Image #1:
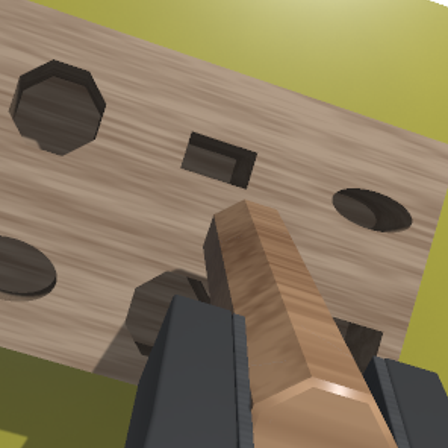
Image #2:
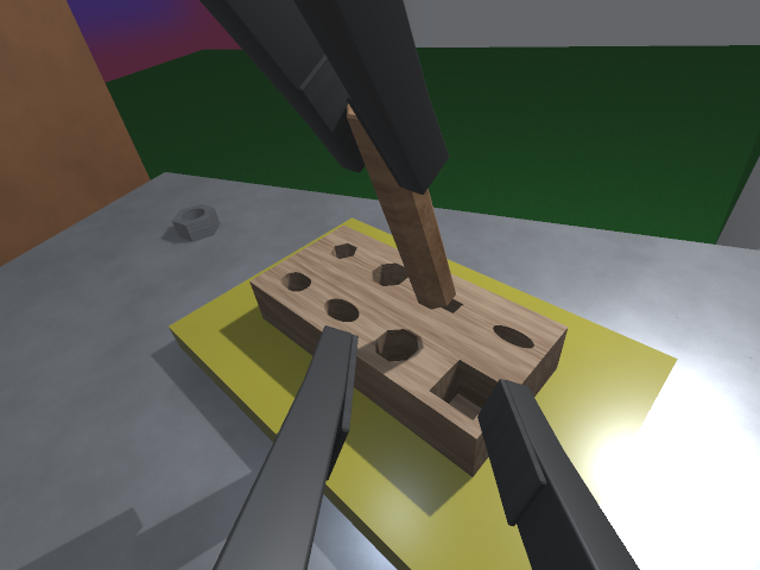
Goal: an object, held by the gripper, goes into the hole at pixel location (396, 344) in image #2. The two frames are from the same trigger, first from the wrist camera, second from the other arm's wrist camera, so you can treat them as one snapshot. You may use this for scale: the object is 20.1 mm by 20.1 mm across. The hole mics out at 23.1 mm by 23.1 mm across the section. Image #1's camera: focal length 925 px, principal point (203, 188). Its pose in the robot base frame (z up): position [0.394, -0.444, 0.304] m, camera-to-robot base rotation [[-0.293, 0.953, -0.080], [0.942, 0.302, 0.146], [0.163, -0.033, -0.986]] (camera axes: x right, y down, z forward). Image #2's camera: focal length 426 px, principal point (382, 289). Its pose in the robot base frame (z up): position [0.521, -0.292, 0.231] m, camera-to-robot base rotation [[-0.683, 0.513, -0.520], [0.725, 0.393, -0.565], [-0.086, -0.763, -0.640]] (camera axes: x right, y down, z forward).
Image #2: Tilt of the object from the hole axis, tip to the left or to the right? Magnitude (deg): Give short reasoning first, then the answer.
Tip at (436, 294)
50 mm back along its center line: (413, 224)
If it were straight, that would be at (435, 210)
The difference has a component of 23.1 px to the left
At about 2.24 px/mm, that's 23.1 / 2.24 = 10.3 mm
Its back end leans asin(10.3 / 50) = 12° that way, so its tip points to the right
So: Right, 12°
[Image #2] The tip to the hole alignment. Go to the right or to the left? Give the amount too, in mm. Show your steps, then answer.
Tip at (436, 294), hole at (396, 344)
Gap along the axis ≈ 24.5 mm
Pushed straight in, it lands at (436, 326)
Its miss has a component of 40.7 px to the right
Scale that way ≈ 1.8 px/mm
Offset = 40.7 / 1.8 = 22.6 mm
So: Left, 22.6 mm
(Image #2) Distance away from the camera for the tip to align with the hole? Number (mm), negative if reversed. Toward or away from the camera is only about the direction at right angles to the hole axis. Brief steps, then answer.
Tip at (436, 294), hole at (396, 344)
Gap along the axis ≈ 24.5 mm
Pushed straight in, it lands at (436, 326)
Its miss has a component of 16.2 px further from the camera
Scale that way ≈ 1.31 px/mm
Offset = 16.2 / 1.31 = 12.4 mm
So: -12.4
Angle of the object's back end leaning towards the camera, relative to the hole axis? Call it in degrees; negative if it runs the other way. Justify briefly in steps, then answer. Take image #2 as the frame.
If it were straight, the object would be seen about 49° from end-on
It's seen about 40° from end-on
Its back end leans 49 - 40 = 9° nearer to the camera, so its tip points further from the camera
So: 9
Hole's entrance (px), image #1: (171, 317)
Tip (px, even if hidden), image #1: (246, 241)
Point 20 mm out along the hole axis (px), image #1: (181, 326)
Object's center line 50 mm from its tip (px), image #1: (268, 309)
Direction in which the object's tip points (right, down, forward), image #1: [-0.04, -0.20, 0.98]
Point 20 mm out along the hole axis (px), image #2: (394, 318)
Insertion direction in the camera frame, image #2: [0.09, 0.76, 0.64]
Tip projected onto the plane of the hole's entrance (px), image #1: (228, 239)
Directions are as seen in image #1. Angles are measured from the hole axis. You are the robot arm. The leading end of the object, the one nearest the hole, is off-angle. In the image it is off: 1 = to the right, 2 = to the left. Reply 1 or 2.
1
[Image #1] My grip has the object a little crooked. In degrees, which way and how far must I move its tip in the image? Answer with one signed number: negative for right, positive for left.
7°
